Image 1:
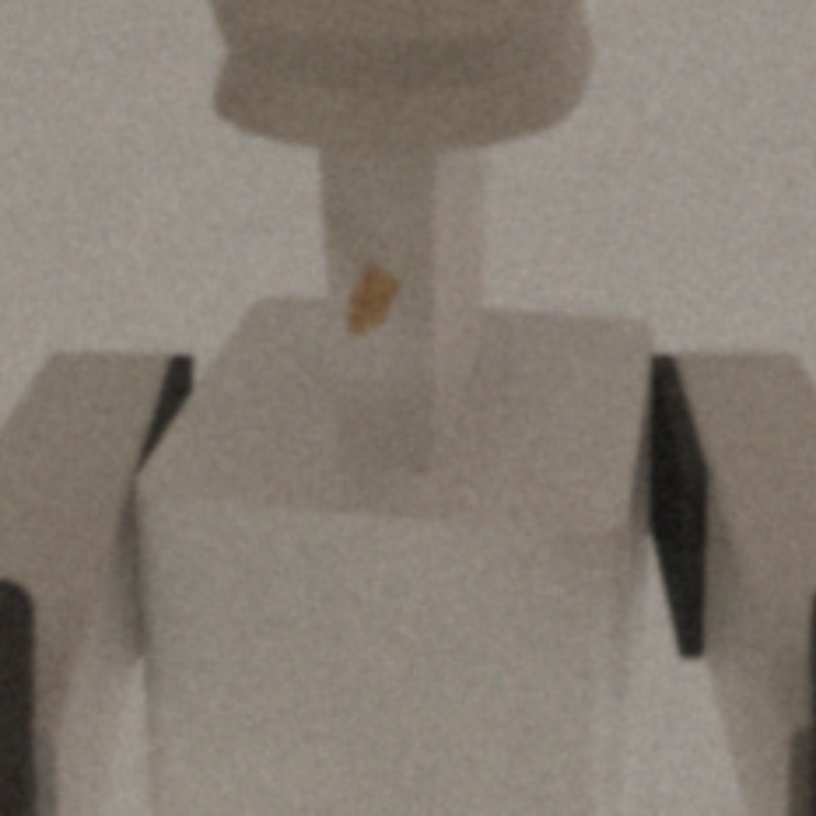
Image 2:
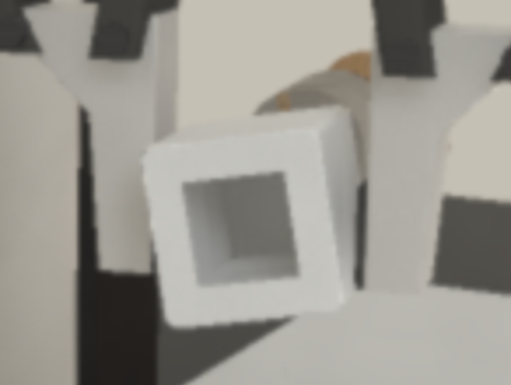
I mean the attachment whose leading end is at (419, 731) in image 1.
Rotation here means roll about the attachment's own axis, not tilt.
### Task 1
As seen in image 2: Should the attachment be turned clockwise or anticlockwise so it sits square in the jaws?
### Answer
Clockwise
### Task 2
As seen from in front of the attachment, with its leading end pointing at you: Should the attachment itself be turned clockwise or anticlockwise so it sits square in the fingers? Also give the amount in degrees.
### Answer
Clockwise, 10 deg
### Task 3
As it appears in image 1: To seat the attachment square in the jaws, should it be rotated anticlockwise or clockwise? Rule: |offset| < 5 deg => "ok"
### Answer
Anticlockwise
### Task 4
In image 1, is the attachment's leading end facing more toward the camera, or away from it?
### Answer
Away
